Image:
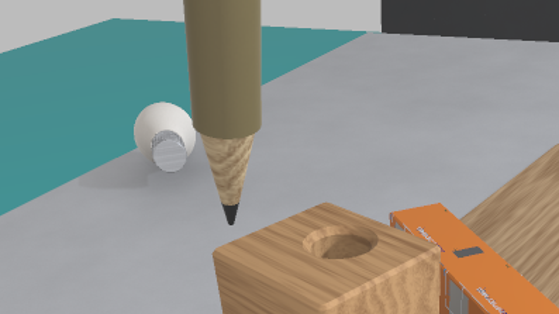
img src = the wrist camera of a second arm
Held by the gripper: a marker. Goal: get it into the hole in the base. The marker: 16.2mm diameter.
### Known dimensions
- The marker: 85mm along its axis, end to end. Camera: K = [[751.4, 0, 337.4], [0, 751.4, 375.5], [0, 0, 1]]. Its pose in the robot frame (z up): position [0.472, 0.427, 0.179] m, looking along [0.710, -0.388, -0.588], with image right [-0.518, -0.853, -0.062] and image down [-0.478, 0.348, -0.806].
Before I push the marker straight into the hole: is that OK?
Not yet. Swing the marker's rear end 6° left and 8° away from the camera, pivoting on its leading end. Shift the marker 28.2 mm right. Then push it straight in.

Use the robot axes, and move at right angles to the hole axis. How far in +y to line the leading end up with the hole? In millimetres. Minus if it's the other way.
-25.5

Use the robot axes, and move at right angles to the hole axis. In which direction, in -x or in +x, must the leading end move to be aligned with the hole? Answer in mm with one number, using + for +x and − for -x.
-12.1

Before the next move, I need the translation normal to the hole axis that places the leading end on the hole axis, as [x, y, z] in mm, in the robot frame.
[-12.1, -25.5, 0.0]

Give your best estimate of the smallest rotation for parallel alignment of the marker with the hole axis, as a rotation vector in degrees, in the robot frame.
[-2, 10, 0]

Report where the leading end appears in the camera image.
[231, 223]

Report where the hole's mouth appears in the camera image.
[340, 241]

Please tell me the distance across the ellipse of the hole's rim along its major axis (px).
62 px

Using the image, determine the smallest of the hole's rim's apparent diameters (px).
27 px

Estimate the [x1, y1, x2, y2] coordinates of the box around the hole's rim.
[309, 227, 371, 255]

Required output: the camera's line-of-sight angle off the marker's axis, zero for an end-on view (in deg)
58°

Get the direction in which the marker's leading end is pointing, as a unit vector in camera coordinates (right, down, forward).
[-0.06, 0.72, 0.69]

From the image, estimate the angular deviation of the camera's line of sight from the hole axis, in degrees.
64°

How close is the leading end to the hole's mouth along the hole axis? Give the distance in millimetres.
8.2 mm

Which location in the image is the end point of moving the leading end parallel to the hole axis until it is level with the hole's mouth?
[235, 252]

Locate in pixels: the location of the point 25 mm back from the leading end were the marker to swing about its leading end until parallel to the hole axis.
[216, 127]

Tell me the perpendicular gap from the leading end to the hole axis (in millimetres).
28.2 mm
